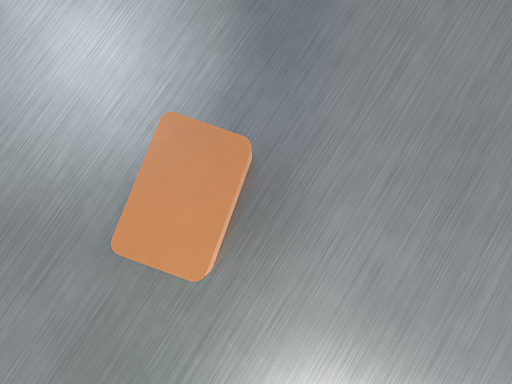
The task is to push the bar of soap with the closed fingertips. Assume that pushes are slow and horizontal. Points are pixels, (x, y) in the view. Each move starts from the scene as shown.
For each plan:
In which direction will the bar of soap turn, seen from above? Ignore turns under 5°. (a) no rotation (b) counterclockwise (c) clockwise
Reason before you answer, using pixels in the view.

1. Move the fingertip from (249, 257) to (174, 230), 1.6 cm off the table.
Center of mass: (187, 196)
Looking along the push, its line passes 2.1 cm left of the center of mass.
Pushing on the left turns it clockwise.
Answer: c

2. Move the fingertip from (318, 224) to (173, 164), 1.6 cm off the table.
Center of mass: (187, 196)
Looking along the push, its line passes 1.4 cm right of the center of mass.
Pushing on the right turns it counterclockwise.
Answer: b

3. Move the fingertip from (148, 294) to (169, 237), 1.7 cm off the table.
Center of mass: (187, 196)
The line of the push goes through the center of mass.
That leaves almost no lever to turn it.
Answer: a

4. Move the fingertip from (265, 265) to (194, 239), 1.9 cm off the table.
Center of mass: (187, 196)
Looking along the push, its line passes 2.1 cm left of the center of mass.
Pushing on the left turns it clockwise.
Answer: c

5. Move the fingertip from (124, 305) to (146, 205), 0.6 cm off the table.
Center of mass: (187, 196)
Looking along the push, its line passes 2.5 cm left of the center of mass.
Pushing on the left turns it clockwise.
Answer: c

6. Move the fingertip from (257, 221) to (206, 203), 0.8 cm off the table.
Center of mass: (187, 196)
The line of the push goes through the center of mass.
That leaves almost no lever to turn it.
Answer: a

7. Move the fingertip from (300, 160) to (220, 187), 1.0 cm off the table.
Center of mass: (187, 196)
Looking along the push, its line passes 0.1 cm left of the center of mass.
The fingertip meets that side 38° from head-on, so it slides along it, and the force ends up right of the center of mass.
That turns it counterclockwise.
Answer: b

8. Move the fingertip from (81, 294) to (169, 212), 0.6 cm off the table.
Center of mass: (187, 196)
Looking along the push, its line passes 0.2 cm left of the center of mass.
That leaves almost no lever to turn it.
Answer: a
